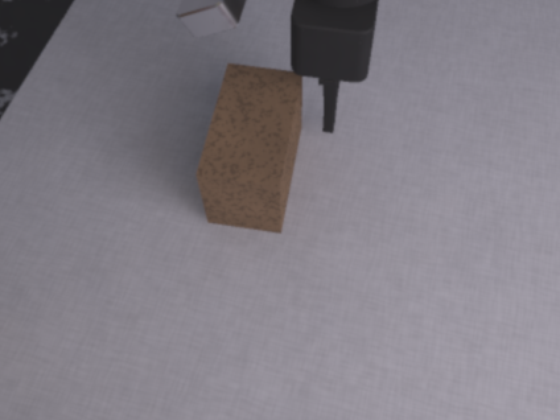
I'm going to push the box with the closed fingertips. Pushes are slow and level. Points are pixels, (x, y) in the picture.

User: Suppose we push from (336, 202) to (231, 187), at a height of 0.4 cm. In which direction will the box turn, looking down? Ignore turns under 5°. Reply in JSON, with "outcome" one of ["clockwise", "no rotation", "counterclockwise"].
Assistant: {"outcome": "clockwise"}
